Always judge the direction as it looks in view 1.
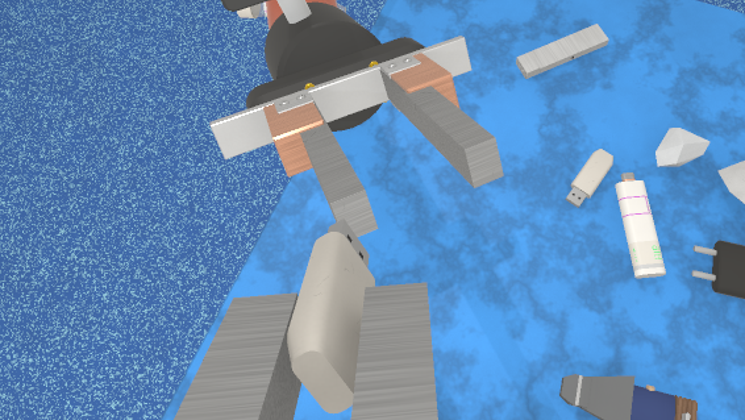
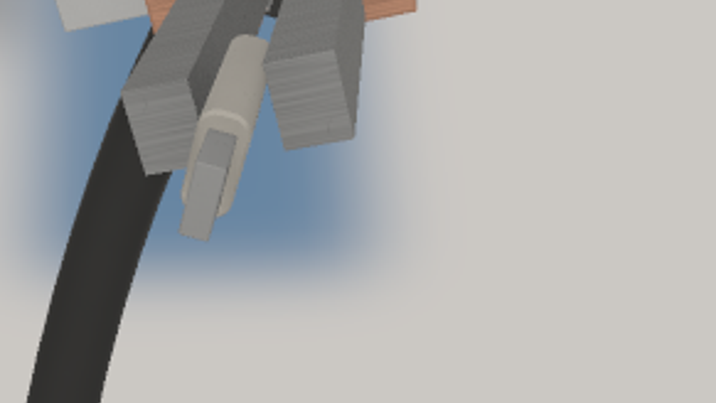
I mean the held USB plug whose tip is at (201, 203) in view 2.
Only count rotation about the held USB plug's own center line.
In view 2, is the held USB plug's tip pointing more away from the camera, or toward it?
Toward
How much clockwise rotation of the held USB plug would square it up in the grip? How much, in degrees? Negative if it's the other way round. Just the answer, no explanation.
27
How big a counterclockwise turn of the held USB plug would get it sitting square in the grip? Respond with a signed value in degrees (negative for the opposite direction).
-27
